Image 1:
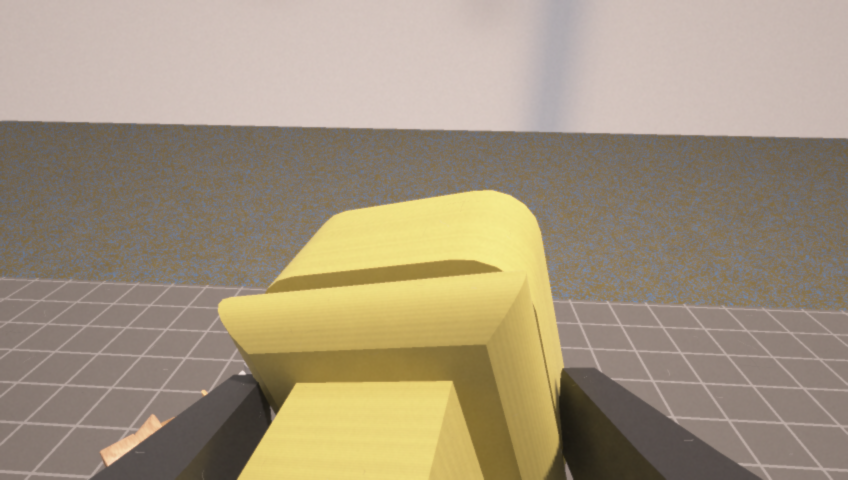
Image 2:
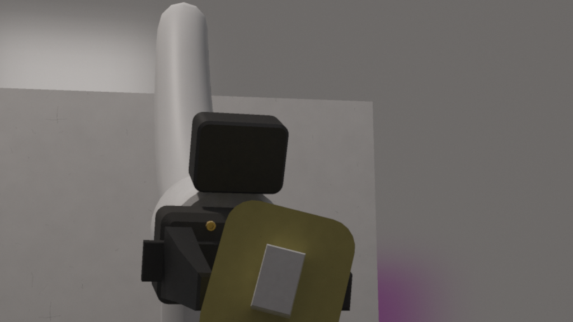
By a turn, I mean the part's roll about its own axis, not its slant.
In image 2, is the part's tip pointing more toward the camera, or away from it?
Toward

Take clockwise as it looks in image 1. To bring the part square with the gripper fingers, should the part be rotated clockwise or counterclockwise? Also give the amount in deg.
Clockwise, 15 deg

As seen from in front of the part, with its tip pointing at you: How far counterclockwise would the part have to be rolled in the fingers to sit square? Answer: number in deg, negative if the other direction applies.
15

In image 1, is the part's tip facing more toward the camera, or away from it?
Away
